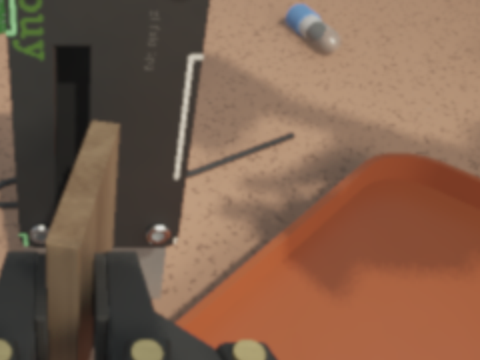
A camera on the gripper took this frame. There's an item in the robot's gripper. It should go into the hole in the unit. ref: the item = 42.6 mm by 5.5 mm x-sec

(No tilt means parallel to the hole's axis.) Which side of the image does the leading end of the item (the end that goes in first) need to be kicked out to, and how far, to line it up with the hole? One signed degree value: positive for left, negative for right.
13°
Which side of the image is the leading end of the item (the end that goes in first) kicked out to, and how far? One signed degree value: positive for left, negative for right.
-13°
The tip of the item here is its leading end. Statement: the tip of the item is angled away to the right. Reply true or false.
true
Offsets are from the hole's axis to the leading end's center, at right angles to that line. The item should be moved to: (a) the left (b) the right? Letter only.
a
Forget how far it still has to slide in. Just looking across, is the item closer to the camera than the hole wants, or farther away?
farther away
